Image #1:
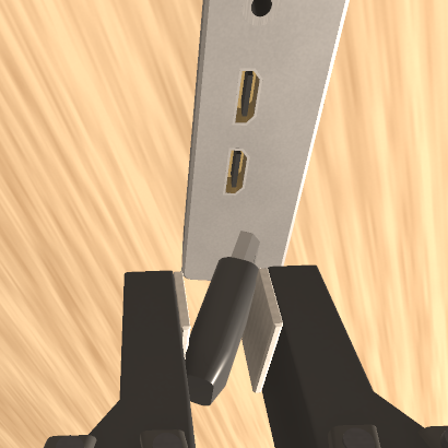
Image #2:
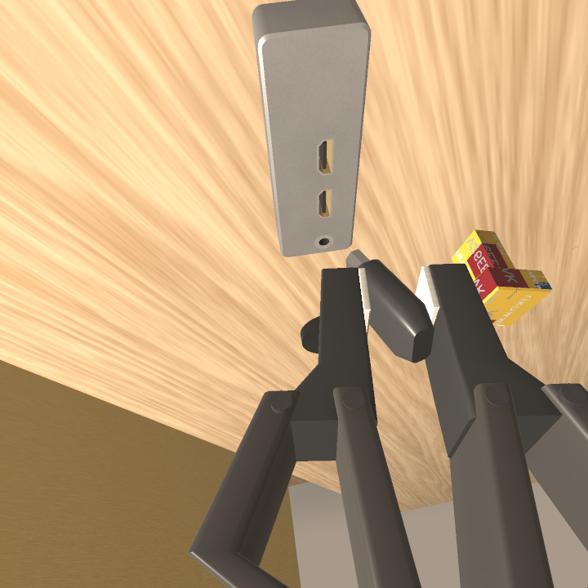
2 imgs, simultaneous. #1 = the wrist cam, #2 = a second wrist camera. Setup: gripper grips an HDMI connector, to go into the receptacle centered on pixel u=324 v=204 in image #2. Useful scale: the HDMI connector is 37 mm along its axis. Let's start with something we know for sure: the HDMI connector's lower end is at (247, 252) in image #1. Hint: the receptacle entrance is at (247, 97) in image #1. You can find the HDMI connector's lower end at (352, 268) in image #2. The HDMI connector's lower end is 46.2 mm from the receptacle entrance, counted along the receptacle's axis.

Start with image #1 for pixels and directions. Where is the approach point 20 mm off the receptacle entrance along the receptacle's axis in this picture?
(252, 134)
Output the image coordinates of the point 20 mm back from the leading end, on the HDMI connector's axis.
(221, 323)
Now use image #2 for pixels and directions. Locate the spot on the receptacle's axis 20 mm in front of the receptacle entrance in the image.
(334, 240)
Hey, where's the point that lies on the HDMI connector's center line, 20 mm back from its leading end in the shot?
(386, 306)
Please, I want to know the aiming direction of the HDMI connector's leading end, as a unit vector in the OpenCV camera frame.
[-0.39, -0.58, 0.71]
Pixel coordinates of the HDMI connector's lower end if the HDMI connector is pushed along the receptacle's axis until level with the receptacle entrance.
(325, 174)
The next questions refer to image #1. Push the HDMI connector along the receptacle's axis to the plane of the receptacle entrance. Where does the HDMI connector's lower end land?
(238, 149)
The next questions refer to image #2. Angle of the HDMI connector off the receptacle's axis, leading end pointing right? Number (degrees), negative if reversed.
-19
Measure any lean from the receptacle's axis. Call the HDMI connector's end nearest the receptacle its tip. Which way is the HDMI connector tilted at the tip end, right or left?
Left
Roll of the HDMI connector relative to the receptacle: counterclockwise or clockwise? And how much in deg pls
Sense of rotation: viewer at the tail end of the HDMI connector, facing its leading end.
0°
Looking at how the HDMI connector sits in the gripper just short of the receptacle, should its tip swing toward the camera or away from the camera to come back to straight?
Its tip should swing 10° toward the camera.
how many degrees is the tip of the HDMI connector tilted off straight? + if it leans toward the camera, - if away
-10°
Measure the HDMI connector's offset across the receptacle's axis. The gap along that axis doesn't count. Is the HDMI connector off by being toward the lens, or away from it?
Toward the lens, 14.6 mm.
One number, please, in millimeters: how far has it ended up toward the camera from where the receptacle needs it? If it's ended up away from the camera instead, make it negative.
+14.6 mm
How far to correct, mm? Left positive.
3.4 mm
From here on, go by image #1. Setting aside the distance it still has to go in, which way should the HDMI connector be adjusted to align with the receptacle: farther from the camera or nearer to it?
Nearer
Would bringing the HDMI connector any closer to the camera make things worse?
No
